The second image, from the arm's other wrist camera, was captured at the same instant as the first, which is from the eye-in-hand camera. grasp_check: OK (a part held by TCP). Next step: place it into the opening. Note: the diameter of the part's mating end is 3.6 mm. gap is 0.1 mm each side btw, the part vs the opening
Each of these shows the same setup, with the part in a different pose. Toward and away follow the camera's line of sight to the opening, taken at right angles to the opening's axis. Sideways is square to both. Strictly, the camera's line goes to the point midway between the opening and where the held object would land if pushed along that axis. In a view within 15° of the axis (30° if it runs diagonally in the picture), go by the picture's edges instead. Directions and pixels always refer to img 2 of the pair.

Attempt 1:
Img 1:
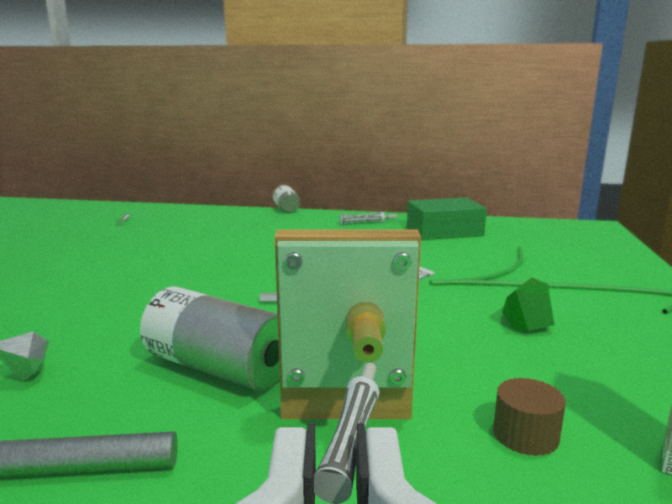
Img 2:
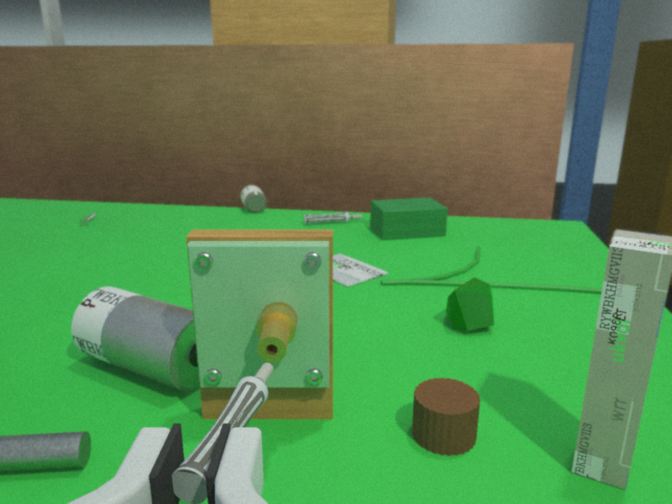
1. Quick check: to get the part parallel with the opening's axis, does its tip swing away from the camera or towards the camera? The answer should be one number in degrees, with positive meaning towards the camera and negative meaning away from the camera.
-3

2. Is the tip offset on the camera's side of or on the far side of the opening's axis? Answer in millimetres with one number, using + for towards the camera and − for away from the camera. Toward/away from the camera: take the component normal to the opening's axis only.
0.0

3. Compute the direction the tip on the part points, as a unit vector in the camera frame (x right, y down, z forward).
[0.22, -0.32, 0.92]

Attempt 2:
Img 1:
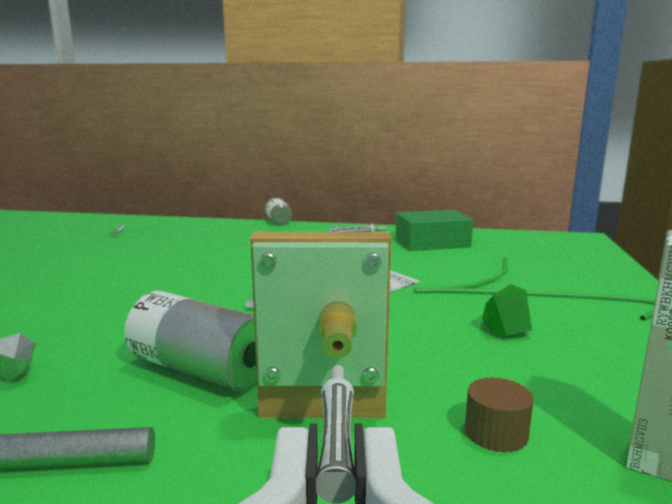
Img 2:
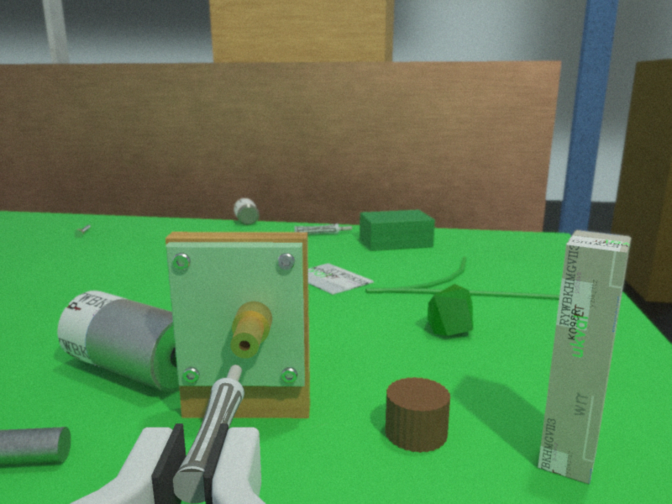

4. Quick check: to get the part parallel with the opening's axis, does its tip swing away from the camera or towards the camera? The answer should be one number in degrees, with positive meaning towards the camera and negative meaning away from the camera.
0

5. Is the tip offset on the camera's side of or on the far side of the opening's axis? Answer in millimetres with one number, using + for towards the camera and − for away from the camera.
0.0

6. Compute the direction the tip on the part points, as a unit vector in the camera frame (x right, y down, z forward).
[0.01, -0.29, 0.96]

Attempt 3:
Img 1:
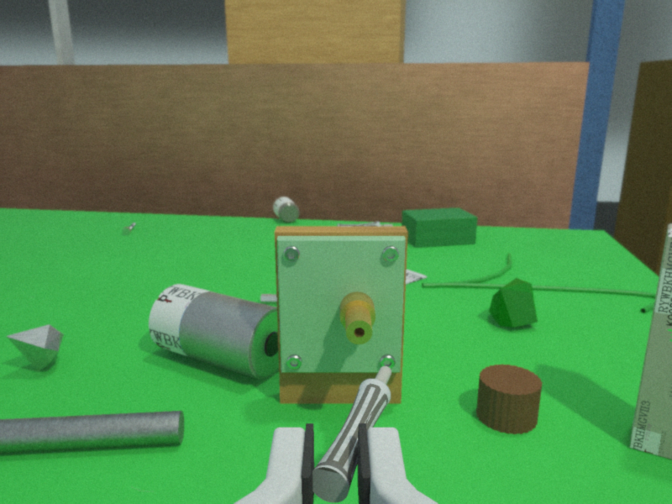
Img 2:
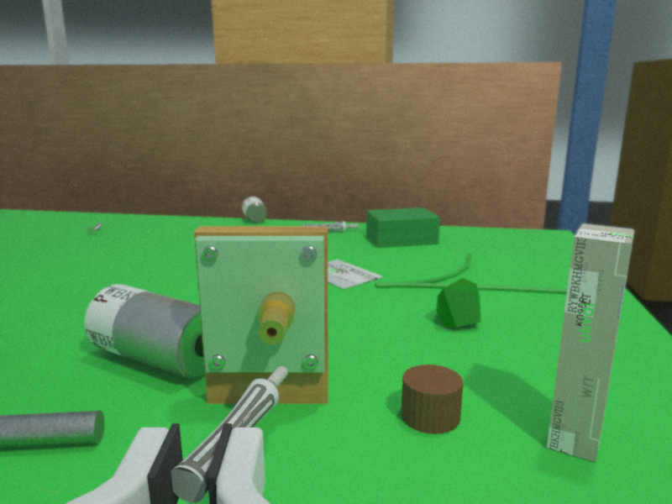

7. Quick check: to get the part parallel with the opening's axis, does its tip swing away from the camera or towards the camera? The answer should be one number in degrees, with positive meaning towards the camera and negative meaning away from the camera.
-6

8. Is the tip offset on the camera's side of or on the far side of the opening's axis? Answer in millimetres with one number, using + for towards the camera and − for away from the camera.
3.1

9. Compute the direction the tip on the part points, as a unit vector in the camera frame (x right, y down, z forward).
[0.33, -0.30, 0.90]

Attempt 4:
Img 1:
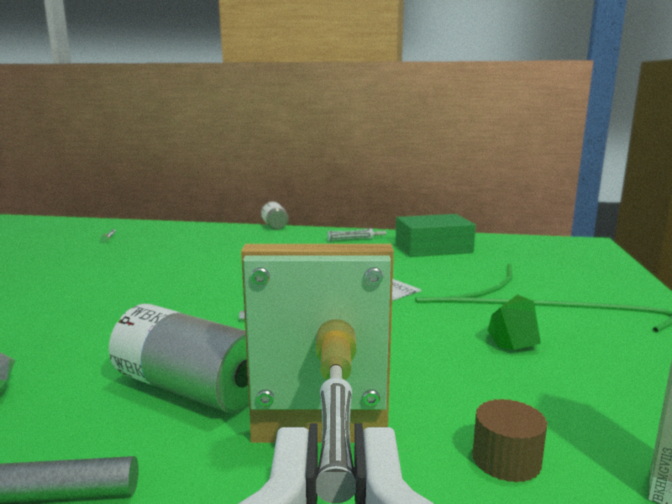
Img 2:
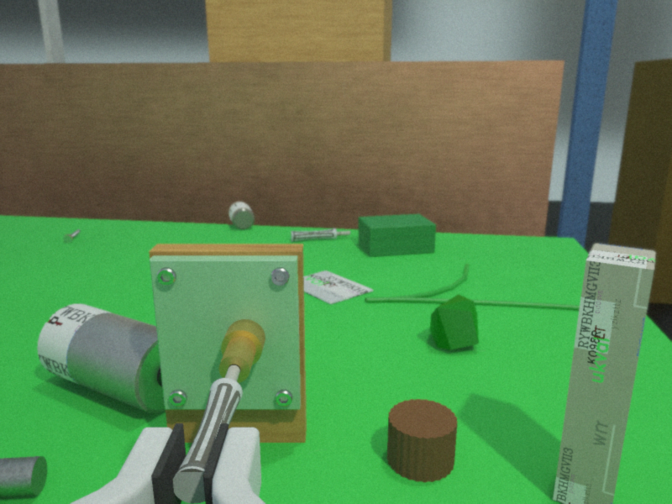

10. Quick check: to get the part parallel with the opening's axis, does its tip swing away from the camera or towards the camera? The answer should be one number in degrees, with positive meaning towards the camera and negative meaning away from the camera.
0

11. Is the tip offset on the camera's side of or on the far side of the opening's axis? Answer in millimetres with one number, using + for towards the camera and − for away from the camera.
0.0

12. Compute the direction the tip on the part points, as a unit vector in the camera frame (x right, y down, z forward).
[0.00, -0.29, 0.96]
